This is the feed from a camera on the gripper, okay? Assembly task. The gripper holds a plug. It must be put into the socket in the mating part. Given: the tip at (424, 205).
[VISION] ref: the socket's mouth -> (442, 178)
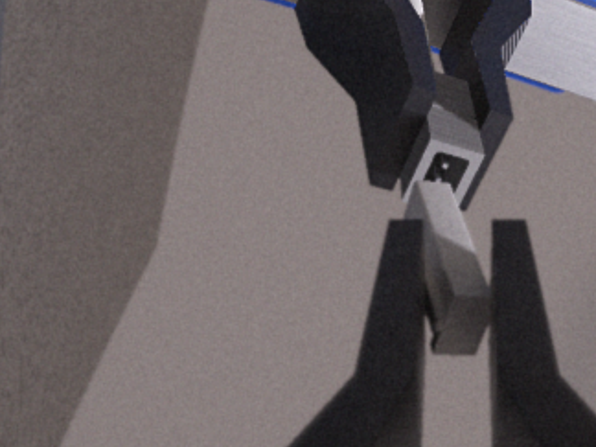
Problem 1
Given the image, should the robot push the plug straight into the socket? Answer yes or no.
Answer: No. Swing the plug's back end 7° left and 3° closer to the camera, pivoting on its tip. Turn it 7° clockwise, as seen from its back end. Move the plug 0.3 cm right and 0.7 cm farther from the camera. Then push it straight in.

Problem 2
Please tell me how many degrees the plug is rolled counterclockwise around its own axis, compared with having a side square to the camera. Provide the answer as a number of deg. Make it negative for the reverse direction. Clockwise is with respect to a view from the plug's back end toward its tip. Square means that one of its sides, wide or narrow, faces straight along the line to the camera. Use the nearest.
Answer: -30

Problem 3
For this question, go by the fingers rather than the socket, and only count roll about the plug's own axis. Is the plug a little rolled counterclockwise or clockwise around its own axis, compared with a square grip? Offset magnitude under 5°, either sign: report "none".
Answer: clockwise
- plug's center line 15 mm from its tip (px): (447, 273)
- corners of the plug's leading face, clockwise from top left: (413, 178), (450, 182), (433, 230), (398, 228)
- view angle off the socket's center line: 35°
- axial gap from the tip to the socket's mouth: 1.6 cm
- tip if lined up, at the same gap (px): (452, 237)
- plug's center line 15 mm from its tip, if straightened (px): (432, 271)
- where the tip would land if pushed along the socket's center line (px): (416, 147)
